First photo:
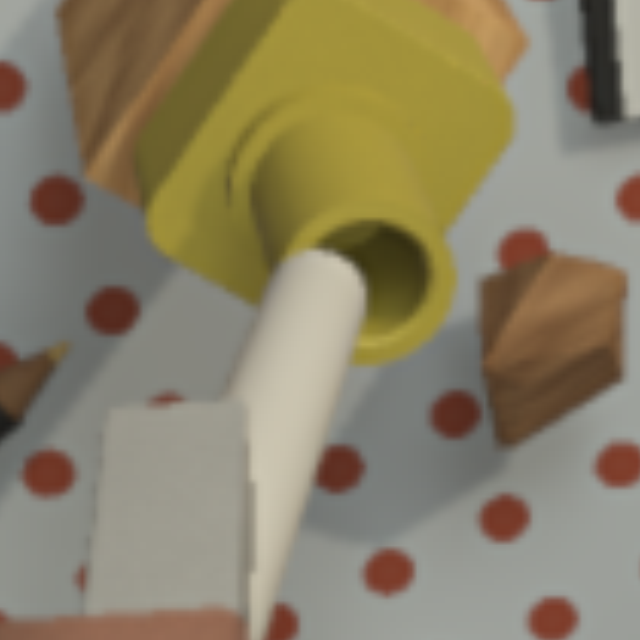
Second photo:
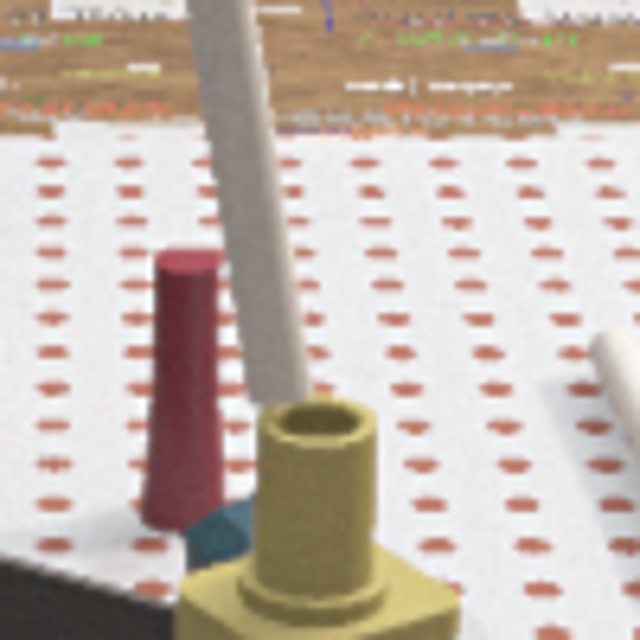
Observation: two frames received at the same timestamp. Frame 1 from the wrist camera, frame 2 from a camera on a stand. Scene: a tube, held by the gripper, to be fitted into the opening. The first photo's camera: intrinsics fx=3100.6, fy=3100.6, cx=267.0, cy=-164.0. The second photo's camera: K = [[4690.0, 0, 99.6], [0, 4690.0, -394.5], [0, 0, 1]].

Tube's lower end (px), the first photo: [316, 299]
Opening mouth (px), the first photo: [367, 283]
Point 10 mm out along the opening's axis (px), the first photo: [384, 328]
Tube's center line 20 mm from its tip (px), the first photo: [292, 363]
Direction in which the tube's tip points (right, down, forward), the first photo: [0.12, -0.13, 0.98]
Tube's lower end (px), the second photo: [281, 398]
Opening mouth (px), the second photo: [317, 419]
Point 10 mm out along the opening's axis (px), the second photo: [318, 351]
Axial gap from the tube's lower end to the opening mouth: 2.3 mm
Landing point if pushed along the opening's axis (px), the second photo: [281, 413]
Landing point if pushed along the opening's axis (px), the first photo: [313, 289]
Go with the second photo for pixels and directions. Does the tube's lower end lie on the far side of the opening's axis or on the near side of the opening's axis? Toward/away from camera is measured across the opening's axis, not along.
Far side
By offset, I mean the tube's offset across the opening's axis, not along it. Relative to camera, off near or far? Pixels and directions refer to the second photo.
Far
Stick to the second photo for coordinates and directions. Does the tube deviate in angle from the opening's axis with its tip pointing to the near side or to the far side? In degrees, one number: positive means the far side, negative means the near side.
-12
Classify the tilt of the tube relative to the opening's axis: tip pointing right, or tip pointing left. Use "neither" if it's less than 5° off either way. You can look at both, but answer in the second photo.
Right
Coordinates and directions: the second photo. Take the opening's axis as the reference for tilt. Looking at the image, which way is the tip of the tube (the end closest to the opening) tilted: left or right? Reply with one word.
right
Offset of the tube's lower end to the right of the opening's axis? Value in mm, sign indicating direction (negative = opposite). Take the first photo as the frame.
-5.0
